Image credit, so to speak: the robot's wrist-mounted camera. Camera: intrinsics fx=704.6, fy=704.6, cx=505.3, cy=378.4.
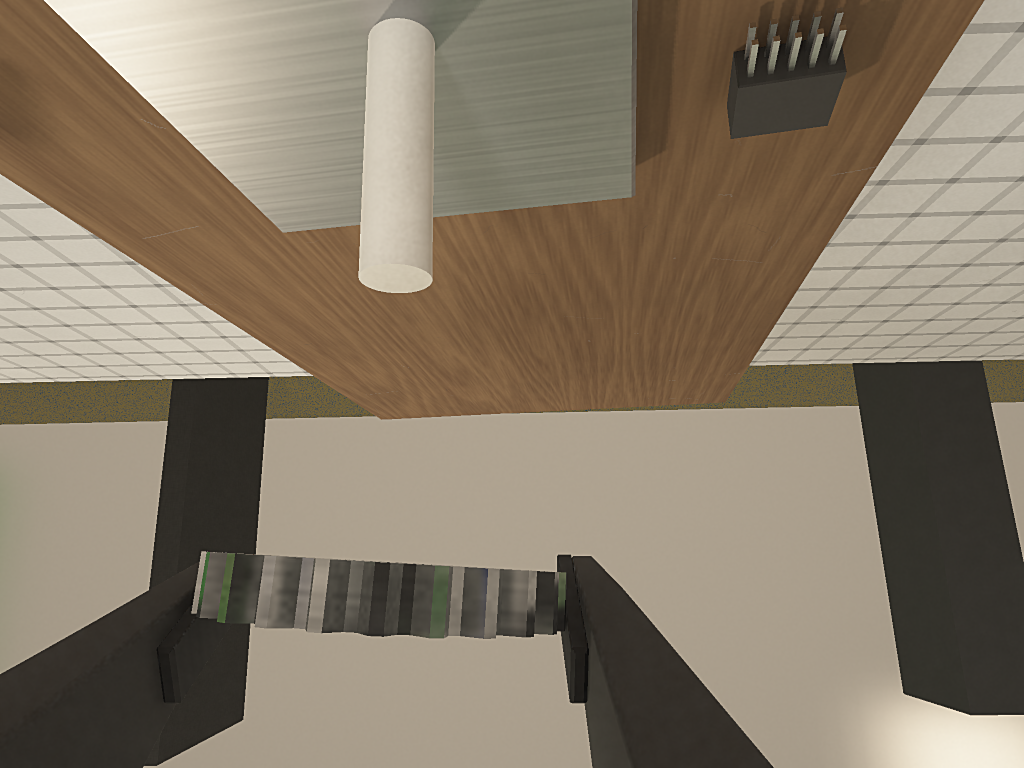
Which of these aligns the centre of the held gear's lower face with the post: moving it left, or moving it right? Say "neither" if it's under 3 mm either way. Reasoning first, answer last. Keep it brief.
Leading end at (390, 562), post at (395, 279)
Gap along the axis ≈ 40.8 mm
Pushed straight on, it lands at (397, 283)
Its miss has a component of 1.9 px right
Scale that way ≈ 6.75 px/mm
Offset = 1.9 / 6.75 = 0.3 mm
Answer: neither
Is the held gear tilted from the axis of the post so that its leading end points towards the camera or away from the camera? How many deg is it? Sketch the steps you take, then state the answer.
Leading end at (390, 562)
10 mm back along its center line: (383, 640)
If it were straight, that would be at (388, 640)
The difference has a component of 0.1 px away from the camera
At about 0.67 px/mm, that's 0.1 / 0.67 = 0.1 mm
Its tail end leans asin(0.1 / 10) = 1° that way, so its leading end points towards the camera
Answer: 1 deg towards
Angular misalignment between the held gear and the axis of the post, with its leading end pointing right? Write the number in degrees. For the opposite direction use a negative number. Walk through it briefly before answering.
Leading end at (390, 562)
10 mm back along its center line: (383, 640)
If it were straight, that would be at (388, 640)
The difference has a component of 5.5 px left
At about 7.68 px/mm, that's 5.5 / 7.68 = 0.7 mm
Its tail end leans asin(0.7 / 10) = 4° that way, so its leading end points right
Answer: 4
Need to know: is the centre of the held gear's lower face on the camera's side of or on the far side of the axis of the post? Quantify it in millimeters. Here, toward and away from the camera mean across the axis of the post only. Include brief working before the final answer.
Leading end at (390, 562), post at (395, 279)
Gap along the axis ≈ 40.8 mm
Pushed straight on, it lands at (397, 283)
Its miss has a component of 4.6 px away from the camera
Scale that way ≈ 2.64 px/mm
Offset = 4.6 / 2.64 = 1.7 mm
Answer: 1.7 mm to the far side
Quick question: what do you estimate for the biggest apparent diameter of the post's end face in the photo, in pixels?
74
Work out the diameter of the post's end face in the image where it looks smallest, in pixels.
29
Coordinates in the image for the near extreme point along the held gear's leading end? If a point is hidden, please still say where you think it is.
(390, 562)
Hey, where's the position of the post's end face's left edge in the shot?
(358, 277)
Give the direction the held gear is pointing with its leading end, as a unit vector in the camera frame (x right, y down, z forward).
[0.06, -0.96, 0.26]
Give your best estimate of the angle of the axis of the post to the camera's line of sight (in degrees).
67
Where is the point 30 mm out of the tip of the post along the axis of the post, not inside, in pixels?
(390, 481)
